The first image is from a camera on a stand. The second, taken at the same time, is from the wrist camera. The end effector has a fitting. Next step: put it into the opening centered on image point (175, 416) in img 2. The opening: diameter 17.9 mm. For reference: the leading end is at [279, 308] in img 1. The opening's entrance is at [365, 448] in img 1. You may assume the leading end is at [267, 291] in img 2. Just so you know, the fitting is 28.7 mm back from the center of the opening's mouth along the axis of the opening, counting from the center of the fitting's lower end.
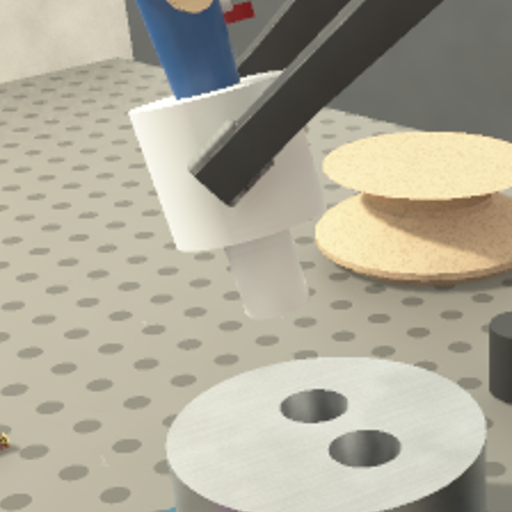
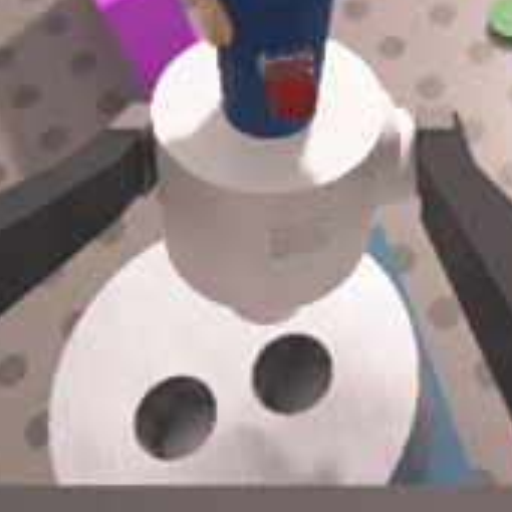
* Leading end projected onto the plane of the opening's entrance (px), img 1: [289, 408]
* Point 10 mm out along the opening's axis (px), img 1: [362, 413]
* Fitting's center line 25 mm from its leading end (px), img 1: [247, 209]
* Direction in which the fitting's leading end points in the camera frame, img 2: [-0.12, 0.72, 0.68]
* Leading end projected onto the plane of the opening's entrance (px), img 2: [295, 343]

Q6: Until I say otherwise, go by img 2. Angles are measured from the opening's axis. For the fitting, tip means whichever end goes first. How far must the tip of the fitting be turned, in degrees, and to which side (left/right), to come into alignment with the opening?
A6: 12 degrees, right

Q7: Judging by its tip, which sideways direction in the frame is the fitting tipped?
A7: Left
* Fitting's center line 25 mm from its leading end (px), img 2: [268, 211]

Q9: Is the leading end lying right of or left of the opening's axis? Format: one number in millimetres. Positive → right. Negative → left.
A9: 24

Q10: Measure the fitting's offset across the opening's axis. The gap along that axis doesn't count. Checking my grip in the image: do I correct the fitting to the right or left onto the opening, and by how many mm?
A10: Left, 24 mm

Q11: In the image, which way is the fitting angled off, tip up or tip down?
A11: Tip down

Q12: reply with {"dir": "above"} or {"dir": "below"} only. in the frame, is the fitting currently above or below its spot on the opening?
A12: {"dir": "above"}
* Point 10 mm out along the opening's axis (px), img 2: [161, 402]
